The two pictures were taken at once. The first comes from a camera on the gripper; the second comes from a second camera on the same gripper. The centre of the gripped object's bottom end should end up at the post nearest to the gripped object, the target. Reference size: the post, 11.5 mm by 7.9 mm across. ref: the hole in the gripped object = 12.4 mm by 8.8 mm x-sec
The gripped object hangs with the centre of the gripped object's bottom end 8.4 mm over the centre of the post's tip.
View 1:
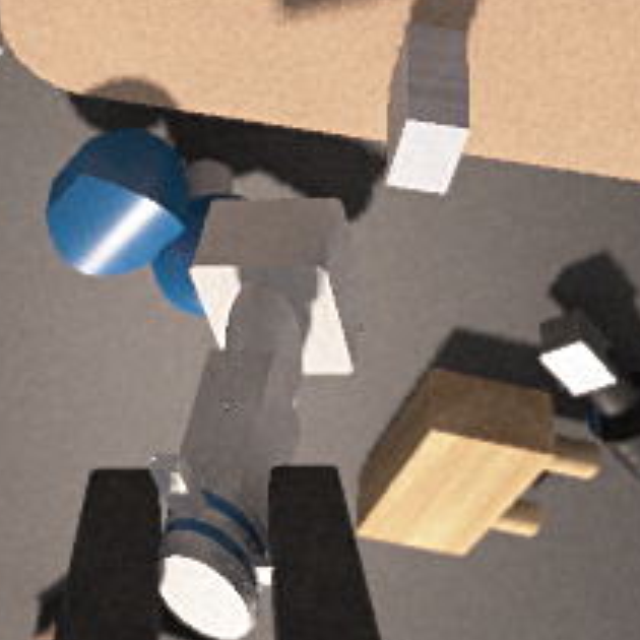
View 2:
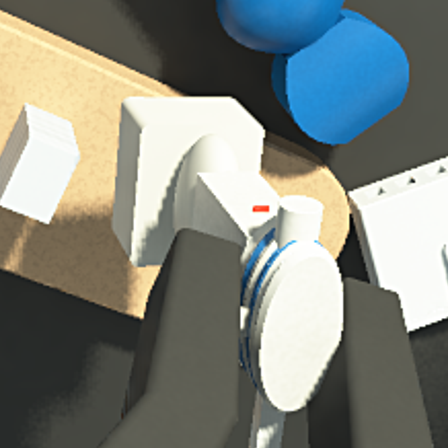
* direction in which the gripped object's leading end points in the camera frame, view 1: [0.21, -0.83, 0.52]
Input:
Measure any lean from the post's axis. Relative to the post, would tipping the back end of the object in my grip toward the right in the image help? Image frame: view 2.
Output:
No
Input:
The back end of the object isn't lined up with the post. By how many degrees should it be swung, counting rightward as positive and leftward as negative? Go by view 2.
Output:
-6.2°
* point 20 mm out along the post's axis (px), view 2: (47, 231)
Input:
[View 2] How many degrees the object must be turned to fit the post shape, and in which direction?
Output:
21.5° clockwise
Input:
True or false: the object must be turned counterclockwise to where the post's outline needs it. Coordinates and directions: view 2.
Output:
False
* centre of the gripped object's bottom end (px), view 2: (174, 165)
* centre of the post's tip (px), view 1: (426, 157)
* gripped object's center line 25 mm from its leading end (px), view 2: (228, 237)
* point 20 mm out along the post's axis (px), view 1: (426, 280)
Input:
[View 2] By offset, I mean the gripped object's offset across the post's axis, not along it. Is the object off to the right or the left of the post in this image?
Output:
The right
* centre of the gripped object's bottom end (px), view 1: (291, 254)
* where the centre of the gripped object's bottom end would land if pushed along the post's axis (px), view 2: (165, 147)
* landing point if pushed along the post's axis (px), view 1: (294, 206)
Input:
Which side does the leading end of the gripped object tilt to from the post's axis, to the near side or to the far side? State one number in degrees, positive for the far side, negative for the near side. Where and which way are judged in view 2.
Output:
-4.7
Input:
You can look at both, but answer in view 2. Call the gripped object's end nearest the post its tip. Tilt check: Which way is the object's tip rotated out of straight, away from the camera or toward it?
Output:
The tip is rotated 4.7° toward the camera.
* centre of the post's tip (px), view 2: (39, 181)
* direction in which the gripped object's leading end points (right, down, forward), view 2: [-0.36, -0.42, 0.83]
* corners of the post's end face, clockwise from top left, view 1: (407, 119), (470, 129), (445, 193), (385, 184)
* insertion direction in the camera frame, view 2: [-0.25, -0.39, 0.89]
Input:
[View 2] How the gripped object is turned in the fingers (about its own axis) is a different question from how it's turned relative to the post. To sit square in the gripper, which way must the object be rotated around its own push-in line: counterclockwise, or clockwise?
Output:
It must be rotated clockwise, by 14.6 degrees.
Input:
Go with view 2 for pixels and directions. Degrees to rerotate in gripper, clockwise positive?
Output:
+14.6°
